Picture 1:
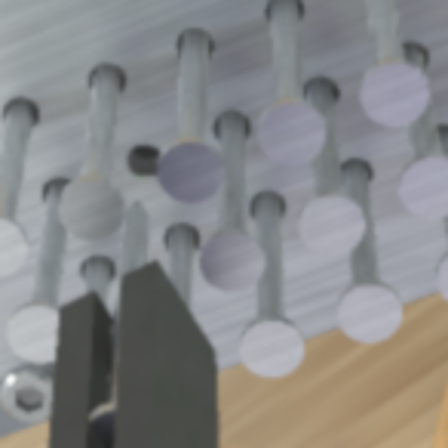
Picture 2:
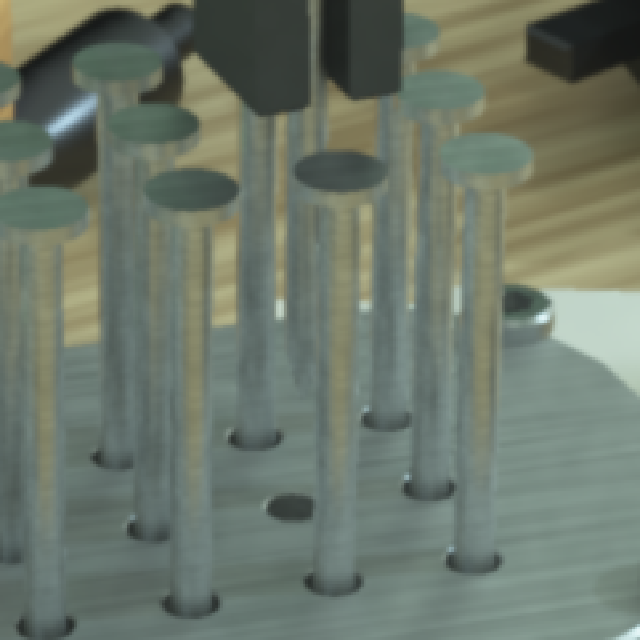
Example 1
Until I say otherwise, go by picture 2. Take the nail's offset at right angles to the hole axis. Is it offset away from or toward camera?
Away
